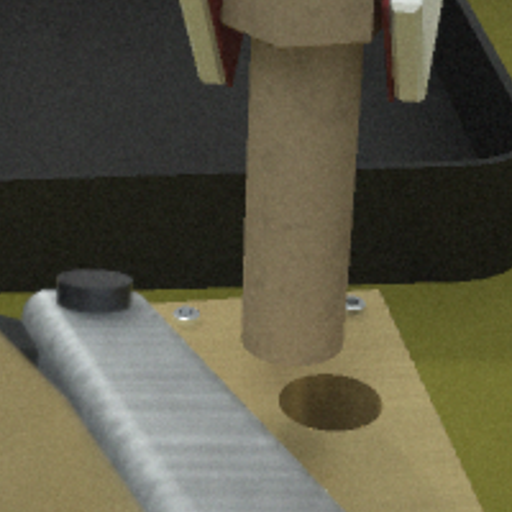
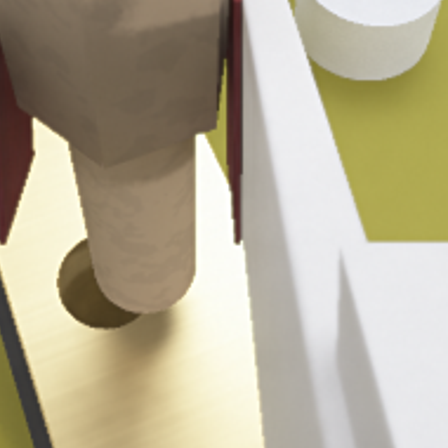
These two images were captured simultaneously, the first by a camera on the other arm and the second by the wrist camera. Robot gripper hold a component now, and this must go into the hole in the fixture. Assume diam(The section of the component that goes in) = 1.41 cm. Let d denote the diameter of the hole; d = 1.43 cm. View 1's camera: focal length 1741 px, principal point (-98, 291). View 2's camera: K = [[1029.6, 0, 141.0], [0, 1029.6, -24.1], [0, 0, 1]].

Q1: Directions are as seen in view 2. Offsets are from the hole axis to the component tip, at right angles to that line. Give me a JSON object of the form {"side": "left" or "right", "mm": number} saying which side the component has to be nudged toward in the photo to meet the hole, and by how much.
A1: {"side": "left", "mm": 5.7}
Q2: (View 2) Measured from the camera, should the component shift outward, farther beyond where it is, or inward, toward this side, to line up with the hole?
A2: Outward
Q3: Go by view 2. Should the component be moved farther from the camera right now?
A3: Yes
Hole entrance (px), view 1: (330, 402)
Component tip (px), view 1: (292, 339)
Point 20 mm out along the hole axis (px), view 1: (338, 279)
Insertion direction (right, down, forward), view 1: [0.07, 0.86, 0.51]
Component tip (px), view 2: (145, 261)
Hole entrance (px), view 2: (106, 279)
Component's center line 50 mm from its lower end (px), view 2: (124, 58)
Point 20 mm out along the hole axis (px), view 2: (95, 219)
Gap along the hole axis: 8.9 mm
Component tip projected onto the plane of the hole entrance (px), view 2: (148, 286)
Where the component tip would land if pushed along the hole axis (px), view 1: (289, 391)
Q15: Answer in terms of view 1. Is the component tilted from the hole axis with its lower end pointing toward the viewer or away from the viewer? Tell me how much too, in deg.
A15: 0°
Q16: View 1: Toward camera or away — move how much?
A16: 1.9 mm toward the camera.
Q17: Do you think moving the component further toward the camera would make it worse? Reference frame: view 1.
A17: No
